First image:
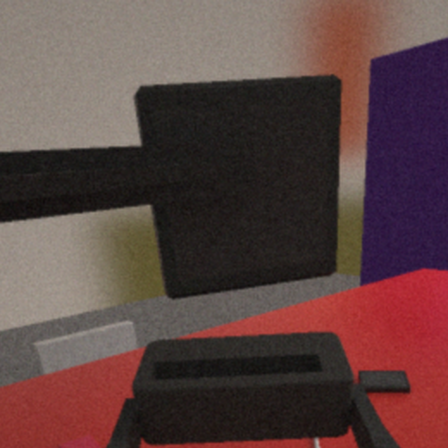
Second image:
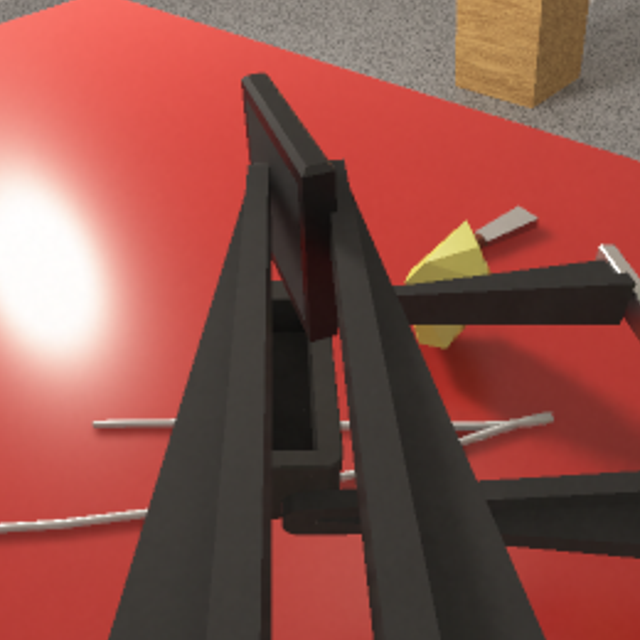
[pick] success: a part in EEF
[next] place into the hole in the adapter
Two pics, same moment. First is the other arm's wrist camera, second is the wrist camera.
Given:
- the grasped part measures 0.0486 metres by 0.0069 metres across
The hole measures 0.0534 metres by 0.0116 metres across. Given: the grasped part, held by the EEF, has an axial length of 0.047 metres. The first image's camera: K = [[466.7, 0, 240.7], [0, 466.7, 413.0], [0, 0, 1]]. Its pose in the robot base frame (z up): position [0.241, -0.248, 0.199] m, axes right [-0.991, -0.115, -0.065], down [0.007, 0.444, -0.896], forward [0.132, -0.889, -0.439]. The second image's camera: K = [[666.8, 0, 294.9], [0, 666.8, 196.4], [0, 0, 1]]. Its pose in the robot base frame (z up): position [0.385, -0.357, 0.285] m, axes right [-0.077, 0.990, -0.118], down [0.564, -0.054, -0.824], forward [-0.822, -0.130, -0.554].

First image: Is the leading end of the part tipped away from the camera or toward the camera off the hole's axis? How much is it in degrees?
5° toward
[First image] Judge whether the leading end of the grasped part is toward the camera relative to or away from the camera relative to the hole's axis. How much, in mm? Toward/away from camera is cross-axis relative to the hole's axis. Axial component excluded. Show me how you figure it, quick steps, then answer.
The first image: leading end at (251, 285), hole at (235, 366)
The second image: leading end at (292, 277), hole at (291, 365)
Let g be the gap along the axis, d the offset away from the first image's camera, and s the offset to the right in the first image
s ≈ 6.4 mm
In the first image it looks 22.3 mm out along the axis: 0.87 g + 0.48 d - 0.01 s = 22.3
In the second image it looks -0.6 mm across the axis (right is positive): -1.0 d - 0.08 s = -0.6
Solving: g = 25.7 mm, d = 0.1 mm
Answer: 0.1 mm away
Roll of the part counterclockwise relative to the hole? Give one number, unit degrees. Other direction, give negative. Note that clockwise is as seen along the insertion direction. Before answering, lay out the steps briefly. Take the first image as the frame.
Across its leading end, its midline runs from (171, 297) to (326, 274)
Matched to the hole, that would run from (171, 291) to (333, 279)
So it's rolled about 16° counterclockwise
Answer: 16
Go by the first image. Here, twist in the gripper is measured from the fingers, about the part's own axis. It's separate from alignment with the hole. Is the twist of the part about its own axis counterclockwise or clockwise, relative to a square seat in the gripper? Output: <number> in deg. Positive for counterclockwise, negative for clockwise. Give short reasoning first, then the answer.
Across its leading end, its midline runs from (171, 297) to (326, 274)
Square in the fingers, that would run from (171, 291) to (333, 279)
So it's rolled about 16° counterclockwise
Answer: 16
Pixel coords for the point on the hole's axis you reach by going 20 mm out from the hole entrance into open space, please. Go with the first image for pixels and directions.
(230, 305)
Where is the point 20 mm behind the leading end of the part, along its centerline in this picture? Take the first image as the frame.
(247, 208)
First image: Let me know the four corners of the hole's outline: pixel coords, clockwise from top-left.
(153, 362), (318, 353), (323, 371), (147, 380)
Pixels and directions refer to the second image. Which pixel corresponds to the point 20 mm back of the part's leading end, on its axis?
(288, 214)
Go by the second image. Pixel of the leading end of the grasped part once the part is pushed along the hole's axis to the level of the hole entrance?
(290, 347)
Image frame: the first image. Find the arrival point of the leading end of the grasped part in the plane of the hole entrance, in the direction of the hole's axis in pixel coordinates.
(255, 365)
